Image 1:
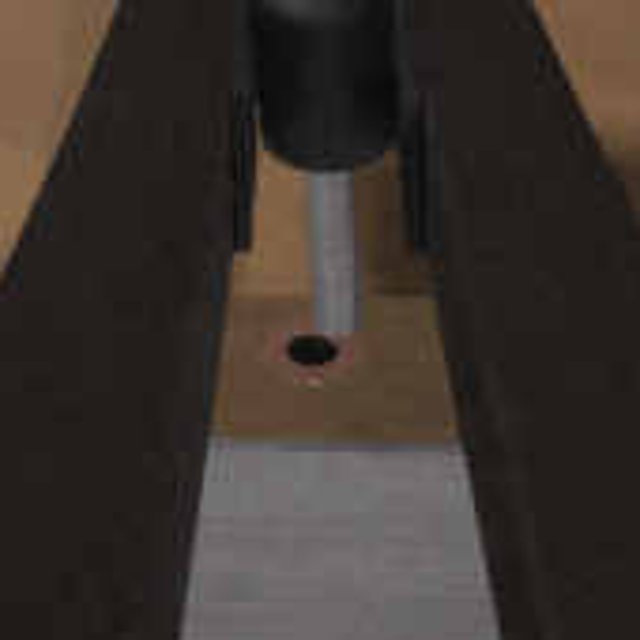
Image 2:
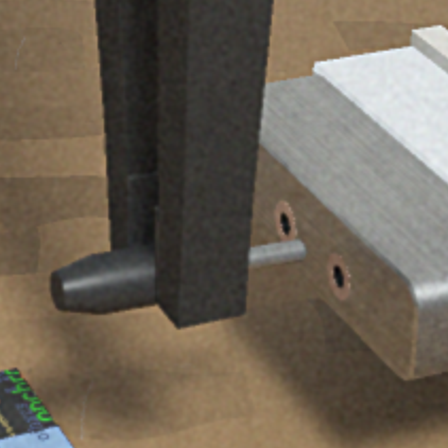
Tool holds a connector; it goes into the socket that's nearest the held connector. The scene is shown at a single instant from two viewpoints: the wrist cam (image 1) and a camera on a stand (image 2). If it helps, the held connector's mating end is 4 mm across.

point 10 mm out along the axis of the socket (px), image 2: (288, 287)
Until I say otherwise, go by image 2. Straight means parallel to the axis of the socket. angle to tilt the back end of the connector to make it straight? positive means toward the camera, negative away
-3°
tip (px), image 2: (302, 250)
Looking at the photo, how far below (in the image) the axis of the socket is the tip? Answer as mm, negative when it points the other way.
-6
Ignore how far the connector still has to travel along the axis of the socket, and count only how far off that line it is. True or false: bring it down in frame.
True
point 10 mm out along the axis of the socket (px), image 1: (308, 246)
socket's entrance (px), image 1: (311, 350)
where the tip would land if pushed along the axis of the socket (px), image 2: (334, 243)
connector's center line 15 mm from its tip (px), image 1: (330, 166)
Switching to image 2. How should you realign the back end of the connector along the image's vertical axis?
Tilt it down
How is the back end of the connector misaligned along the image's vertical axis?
Tilted up
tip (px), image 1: (338, 326)
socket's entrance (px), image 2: (338, 276)
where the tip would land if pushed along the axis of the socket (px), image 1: (340, 394)
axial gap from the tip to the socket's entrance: 6 mm
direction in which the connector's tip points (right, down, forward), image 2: [0.87, -0.18, 0.47]
